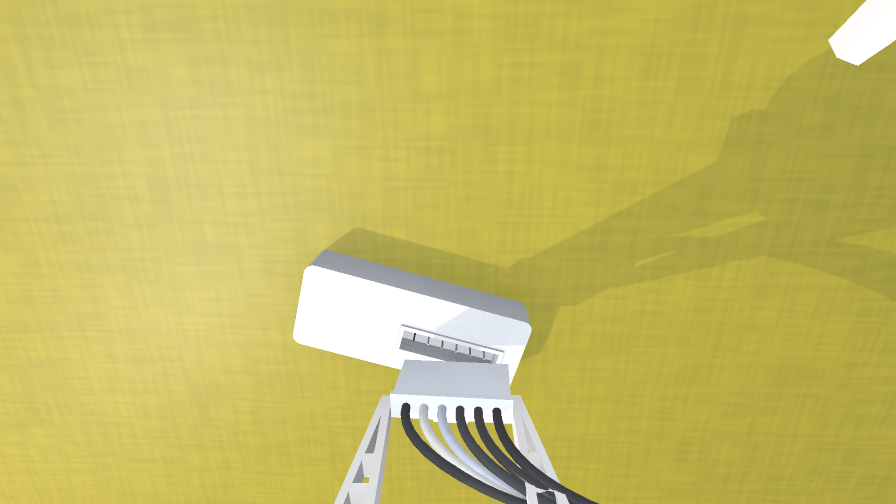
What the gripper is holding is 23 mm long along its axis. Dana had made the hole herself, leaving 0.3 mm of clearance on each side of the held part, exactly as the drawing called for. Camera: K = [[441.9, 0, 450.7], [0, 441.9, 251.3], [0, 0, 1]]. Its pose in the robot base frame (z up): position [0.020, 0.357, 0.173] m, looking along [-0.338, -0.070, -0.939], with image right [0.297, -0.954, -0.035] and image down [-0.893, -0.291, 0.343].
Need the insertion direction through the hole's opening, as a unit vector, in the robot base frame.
[0.00, 0.00, -1.00]

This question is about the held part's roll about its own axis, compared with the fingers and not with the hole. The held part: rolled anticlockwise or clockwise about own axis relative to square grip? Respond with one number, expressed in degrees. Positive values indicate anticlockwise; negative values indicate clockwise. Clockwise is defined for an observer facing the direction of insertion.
0

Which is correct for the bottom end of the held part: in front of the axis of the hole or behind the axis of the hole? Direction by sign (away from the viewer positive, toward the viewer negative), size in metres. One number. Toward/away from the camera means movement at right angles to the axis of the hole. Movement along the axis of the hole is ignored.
0.0002

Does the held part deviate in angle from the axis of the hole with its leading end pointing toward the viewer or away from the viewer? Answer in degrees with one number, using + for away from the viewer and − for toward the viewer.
3

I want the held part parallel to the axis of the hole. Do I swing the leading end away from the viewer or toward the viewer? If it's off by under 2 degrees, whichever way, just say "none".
toward

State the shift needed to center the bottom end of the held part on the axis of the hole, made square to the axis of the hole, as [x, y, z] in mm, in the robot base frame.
[-0.6, 3.2, 0.0]

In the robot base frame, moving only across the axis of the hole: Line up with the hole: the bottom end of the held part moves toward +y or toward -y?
+y

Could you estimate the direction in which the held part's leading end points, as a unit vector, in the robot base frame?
[-0.04, -0.06, -1.00]

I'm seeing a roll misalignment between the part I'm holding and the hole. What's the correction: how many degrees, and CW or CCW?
16° CW

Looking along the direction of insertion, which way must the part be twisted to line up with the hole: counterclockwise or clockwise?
clockwise

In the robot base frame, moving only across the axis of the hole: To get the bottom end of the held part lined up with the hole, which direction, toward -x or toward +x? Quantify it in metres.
0.0006 m -x

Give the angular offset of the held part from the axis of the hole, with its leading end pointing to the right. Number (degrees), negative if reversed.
3

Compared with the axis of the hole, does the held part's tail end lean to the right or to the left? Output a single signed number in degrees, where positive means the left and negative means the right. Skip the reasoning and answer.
3
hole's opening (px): (448, 352)
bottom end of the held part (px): (456, 371)
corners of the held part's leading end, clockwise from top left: (404, 359), (508, 363), (507, 383), (405, 378)
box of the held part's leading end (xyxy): [404, 359, 508, 383]
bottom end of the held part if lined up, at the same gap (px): (447, 370)
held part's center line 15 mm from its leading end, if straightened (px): (454, 397)
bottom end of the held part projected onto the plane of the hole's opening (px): (456, 353)
